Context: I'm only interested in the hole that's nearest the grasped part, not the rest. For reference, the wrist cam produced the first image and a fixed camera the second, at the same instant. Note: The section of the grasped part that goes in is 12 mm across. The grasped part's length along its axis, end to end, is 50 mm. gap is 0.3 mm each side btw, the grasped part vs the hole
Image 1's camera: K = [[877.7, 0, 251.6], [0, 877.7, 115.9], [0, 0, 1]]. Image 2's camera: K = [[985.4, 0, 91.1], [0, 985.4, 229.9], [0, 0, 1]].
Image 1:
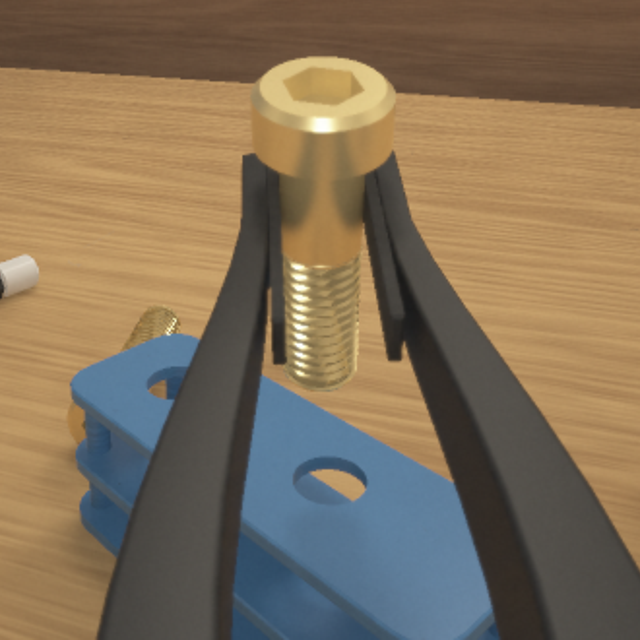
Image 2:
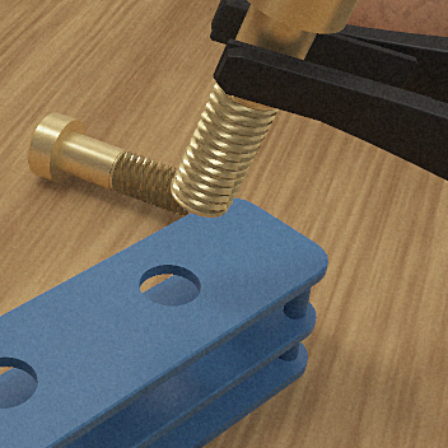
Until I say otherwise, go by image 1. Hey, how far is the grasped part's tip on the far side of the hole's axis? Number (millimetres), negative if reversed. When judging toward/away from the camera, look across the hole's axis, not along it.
-4.0
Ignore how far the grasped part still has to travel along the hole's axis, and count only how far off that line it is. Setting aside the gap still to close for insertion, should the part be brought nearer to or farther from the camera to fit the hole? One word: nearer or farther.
farther
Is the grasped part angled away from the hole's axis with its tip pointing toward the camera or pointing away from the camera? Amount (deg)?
away, 16 degrees
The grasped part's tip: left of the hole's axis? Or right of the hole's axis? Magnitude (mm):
left, 1.9 mm
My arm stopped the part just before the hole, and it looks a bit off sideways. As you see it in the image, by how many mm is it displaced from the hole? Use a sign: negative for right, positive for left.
+1.9 mm
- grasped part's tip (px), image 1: x=318, y=364
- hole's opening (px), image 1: x=329, y=479
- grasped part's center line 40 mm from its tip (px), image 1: x=322, y=150
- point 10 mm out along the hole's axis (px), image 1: x=330, y=427
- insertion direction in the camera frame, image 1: [0.02, 0.97, 0.25]
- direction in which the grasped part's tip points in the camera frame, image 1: [0.03, 0.86, 0.51]
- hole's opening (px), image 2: x=170, y=284
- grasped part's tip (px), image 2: x=199, y=197
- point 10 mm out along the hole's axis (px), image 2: x=173, y=246
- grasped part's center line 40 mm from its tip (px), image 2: x=287, y=10
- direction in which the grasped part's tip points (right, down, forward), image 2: [-0.29, 0.73, 0.62]
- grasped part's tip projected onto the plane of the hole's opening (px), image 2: x=189, y=292
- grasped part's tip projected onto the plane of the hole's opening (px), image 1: x=318, y=495
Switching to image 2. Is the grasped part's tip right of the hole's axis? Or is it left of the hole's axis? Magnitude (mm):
right, 4.1 mm
